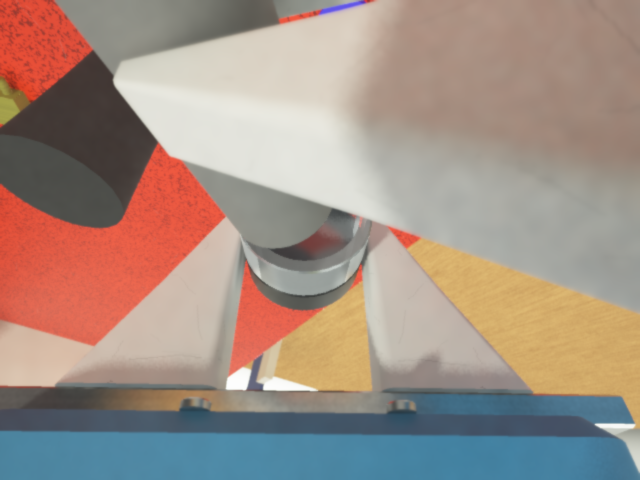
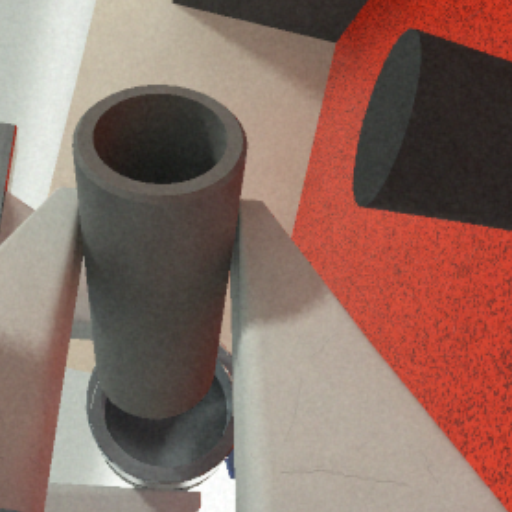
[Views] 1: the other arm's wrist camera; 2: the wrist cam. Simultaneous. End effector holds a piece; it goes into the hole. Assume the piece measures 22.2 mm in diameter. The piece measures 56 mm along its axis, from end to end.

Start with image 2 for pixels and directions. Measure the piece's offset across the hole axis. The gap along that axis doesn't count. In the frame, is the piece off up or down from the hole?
up
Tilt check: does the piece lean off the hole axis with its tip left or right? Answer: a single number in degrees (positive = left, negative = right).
0
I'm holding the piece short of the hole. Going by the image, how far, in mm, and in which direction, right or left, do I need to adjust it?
2.3 mm, right
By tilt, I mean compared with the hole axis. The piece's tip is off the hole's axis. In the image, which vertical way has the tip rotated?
Down
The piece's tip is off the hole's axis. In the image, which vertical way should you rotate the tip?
Up
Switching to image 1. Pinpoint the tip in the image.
(282, 202)
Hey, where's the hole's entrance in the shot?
(305, 212)
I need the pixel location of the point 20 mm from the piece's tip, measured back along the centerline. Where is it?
(245, 133)
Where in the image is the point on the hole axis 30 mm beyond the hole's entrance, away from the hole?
(308, 107)
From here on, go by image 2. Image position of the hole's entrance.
(167, 398)
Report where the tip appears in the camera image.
(155, 363)
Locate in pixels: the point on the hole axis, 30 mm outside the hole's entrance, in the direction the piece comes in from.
(170, 358)
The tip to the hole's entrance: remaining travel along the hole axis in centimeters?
0.70 cm
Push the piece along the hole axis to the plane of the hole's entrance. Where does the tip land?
(155, 372)
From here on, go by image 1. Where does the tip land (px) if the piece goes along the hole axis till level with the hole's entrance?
(283, 220)
